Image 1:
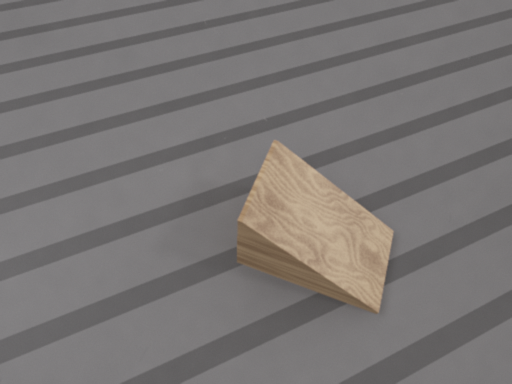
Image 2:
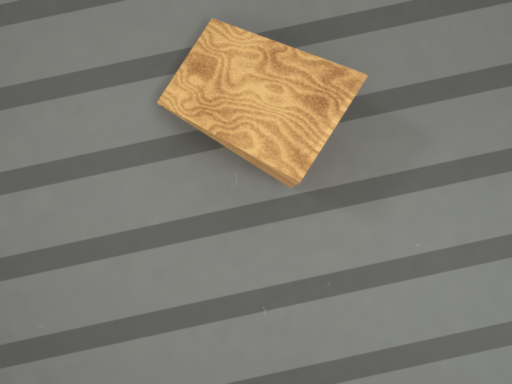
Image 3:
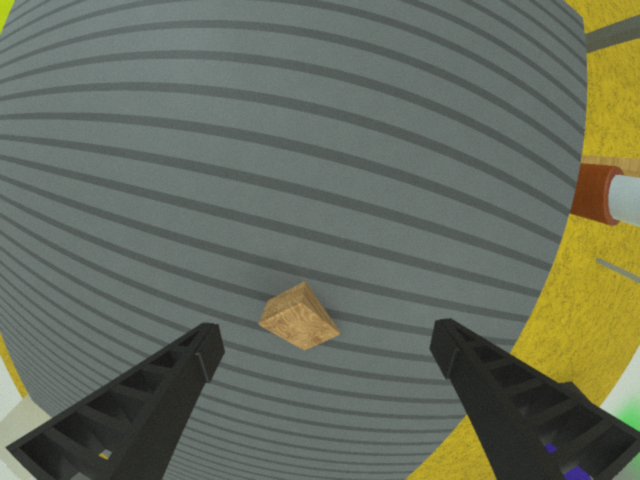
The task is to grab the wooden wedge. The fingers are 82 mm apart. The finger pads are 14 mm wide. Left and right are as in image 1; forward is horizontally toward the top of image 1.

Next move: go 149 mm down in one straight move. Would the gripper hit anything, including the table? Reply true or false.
false
